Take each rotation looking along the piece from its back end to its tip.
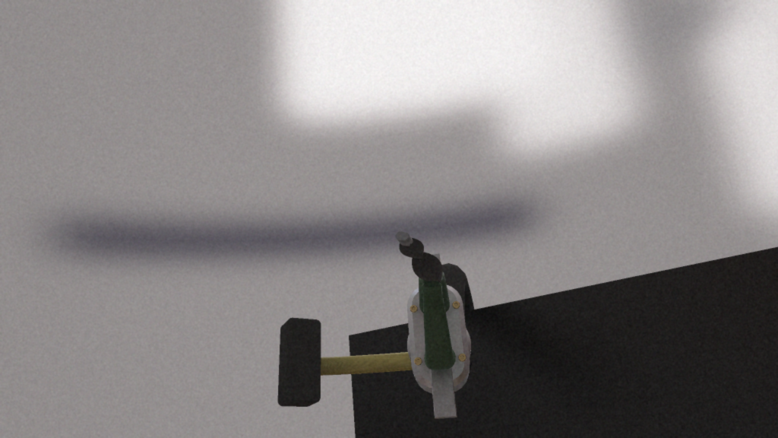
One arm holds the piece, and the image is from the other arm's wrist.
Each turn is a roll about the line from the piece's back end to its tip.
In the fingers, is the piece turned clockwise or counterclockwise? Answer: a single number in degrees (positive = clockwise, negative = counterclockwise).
-16
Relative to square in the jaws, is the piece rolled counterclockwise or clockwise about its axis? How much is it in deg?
16° counterclockwise
